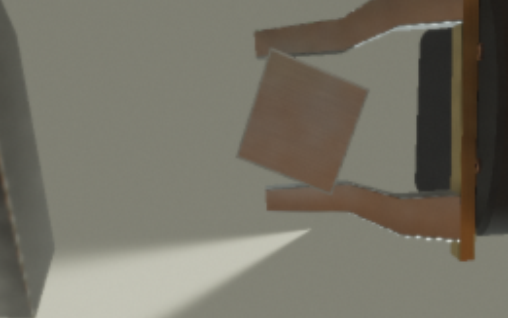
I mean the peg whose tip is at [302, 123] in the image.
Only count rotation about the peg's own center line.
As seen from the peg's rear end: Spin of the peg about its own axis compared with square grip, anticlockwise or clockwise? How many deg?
Anticlockwise, 24 deg
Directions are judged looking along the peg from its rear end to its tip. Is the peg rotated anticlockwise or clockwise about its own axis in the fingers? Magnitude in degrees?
Anticlockwise, 24 deg
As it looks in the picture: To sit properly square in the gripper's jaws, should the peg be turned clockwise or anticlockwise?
Anticlockwise
